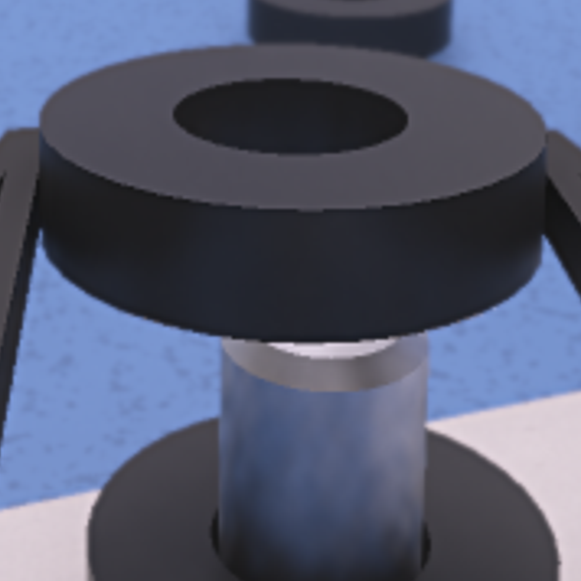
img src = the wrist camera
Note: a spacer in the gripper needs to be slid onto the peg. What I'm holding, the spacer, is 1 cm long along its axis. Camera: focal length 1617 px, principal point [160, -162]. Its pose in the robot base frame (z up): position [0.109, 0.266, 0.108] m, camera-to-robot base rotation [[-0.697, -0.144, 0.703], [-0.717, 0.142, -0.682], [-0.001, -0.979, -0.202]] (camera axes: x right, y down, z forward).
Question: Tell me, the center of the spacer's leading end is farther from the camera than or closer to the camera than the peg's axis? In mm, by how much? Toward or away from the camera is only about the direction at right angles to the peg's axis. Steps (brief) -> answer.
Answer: Leading end at [288, 230], peg at [324, 315]
Gap along the axis ≈ 9.2 mm
Pushed straight on, it lands at [286, 328]
Its miss has a component of 14.4 px closer to the camera
Scale that way ≈ 5.62 px/mm
Offset = 14.4 / 5.62 = 2.6 mm
=> 2.6 mm closer

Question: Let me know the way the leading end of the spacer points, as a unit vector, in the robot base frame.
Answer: [-0.03, 0.03, -1.00]

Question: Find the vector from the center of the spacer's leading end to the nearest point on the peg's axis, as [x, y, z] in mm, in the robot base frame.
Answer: [-0.8, -4.1, 0.0]

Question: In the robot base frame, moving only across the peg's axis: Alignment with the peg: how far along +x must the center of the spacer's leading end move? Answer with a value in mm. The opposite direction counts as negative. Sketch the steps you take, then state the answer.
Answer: Move right ≈ 3.3 mm, along [-0.76, -0.65, 0.00]
Move farther from the camera ≈ 2.6 mm, along [0.65, -0.76, 0.00]
x: 3.3 × -0.76 + 2.6 × 0.65 = -0.8 mm
=> -0.8

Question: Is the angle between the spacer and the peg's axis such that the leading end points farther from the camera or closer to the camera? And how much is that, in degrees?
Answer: 3° closer

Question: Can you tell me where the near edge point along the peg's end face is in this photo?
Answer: [324, 357]

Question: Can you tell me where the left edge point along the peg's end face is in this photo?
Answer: [242, 312]

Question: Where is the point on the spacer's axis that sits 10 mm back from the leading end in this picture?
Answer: [289, 118]

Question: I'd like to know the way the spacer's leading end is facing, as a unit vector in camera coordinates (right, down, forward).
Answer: [0.00, 0.99, 0.16]

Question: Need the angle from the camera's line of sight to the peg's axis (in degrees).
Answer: 62

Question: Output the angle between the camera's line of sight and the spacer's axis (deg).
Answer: 68

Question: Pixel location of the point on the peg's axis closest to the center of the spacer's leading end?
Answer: [326, 219]

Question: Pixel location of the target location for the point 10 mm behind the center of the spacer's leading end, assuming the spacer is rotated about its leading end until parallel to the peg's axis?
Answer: [290, 120]
